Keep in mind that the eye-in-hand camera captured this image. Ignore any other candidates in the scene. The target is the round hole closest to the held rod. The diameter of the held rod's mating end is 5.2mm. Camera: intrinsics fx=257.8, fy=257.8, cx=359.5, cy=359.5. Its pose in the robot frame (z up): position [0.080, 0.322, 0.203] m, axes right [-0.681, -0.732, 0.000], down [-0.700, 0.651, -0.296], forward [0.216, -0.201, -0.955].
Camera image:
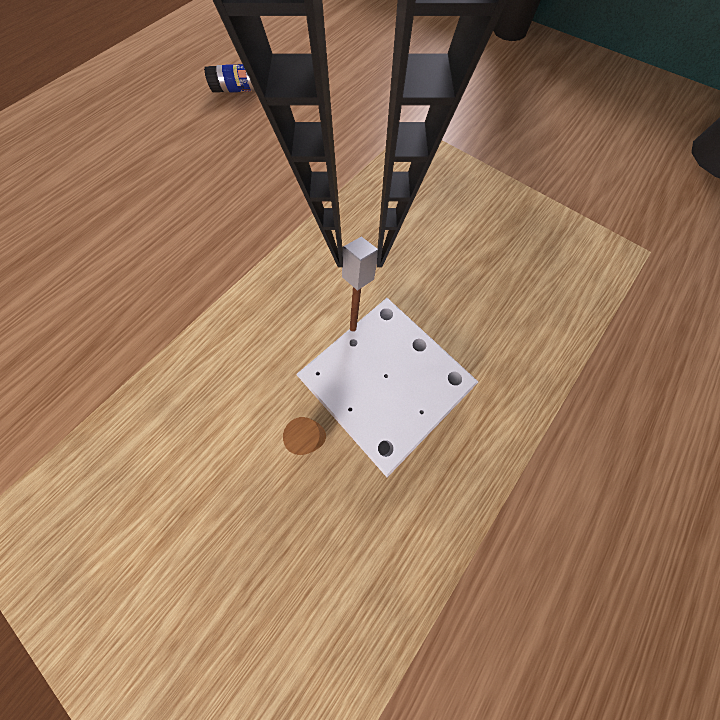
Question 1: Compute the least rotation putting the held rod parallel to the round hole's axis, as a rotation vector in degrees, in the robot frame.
[-11, -5, 0]
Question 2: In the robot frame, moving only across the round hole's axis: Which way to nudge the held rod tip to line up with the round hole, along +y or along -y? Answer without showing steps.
+y
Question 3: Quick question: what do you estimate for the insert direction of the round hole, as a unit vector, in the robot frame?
[0.00, 0.00, -1.00]
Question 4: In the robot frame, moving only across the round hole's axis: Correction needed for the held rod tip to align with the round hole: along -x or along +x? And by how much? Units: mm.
-x, 8.1 mm
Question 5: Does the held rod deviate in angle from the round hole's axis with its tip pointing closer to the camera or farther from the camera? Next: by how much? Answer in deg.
closer, 11°
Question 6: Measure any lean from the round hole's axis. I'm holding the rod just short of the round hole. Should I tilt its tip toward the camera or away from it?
Away from the camera.
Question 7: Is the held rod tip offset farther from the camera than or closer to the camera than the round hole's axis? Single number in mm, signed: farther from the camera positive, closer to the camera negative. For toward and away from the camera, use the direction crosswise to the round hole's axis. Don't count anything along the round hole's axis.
+10.7
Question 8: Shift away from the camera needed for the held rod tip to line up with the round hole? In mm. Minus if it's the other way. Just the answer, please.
-10.7
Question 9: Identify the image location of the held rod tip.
[353, 328]
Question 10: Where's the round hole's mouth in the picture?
[353, 342]
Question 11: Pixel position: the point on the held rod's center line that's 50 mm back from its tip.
[357, 279]
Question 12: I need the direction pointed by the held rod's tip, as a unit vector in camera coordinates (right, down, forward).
[-0.08, 0.47, 0.88]
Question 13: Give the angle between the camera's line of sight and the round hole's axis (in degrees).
21°
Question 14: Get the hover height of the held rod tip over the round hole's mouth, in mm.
1.6 mm
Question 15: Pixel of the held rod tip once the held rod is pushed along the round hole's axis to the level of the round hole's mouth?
[353, 329]
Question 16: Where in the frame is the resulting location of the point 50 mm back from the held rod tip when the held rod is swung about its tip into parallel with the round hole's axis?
[350, 292]
